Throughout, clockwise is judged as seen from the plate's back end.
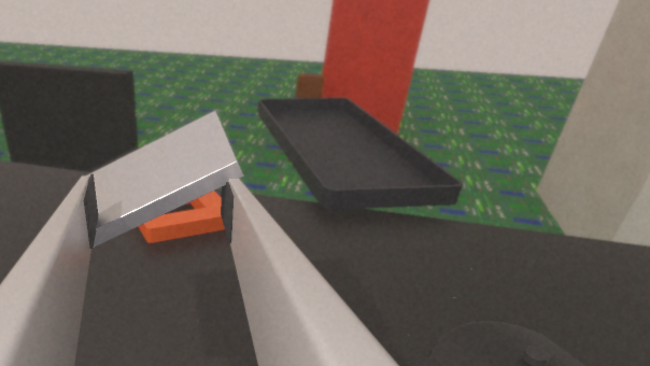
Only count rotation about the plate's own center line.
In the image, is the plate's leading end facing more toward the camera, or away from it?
away

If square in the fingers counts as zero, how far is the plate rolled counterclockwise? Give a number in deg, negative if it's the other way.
+26
